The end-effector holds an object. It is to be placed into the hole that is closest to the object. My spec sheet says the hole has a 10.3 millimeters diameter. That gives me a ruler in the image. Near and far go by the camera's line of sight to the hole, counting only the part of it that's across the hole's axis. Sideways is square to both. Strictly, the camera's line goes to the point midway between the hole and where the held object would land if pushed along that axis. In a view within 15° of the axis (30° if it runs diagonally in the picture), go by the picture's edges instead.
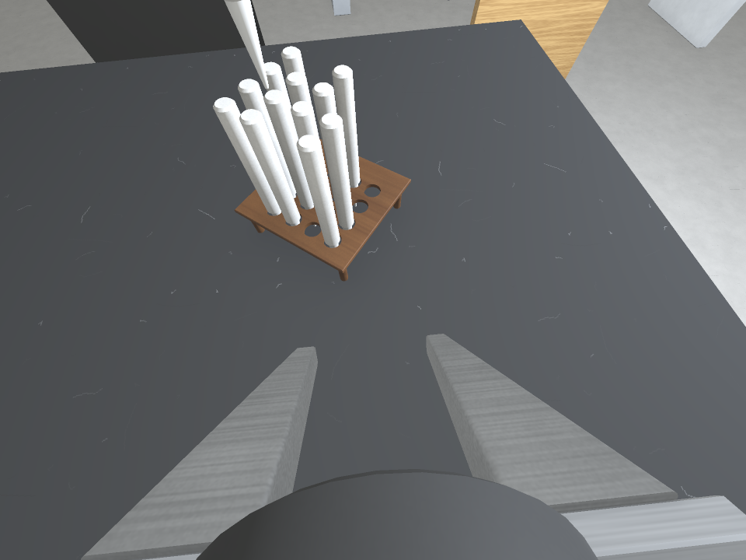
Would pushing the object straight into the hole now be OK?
Yes. It's lined up and straight, so push it straight in.
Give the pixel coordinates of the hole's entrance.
(312, 229)
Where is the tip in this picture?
(266, 87)
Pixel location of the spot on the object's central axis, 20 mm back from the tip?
(241, 10)
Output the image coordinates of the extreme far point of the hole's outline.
(310, 222)
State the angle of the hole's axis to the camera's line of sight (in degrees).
37.1°
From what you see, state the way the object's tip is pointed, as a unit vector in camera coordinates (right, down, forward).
[0.02, 0.43, 0.90]
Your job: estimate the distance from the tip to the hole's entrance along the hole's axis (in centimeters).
7.88 cm
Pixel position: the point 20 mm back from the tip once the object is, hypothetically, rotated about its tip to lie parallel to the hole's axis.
(241, 10)
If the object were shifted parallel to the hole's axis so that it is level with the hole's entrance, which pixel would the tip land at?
(313, 229)
